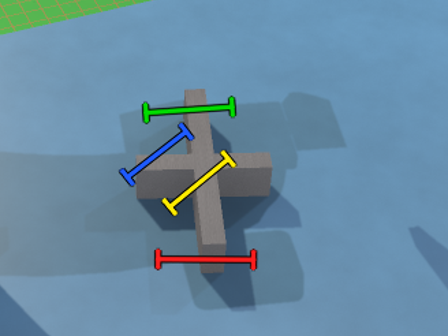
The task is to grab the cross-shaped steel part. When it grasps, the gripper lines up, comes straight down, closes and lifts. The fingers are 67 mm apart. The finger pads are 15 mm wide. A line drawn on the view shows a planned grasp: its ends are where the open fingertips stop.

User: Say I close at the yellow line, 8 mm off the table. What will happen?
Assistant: It's held firmly, and lifts cleanly.
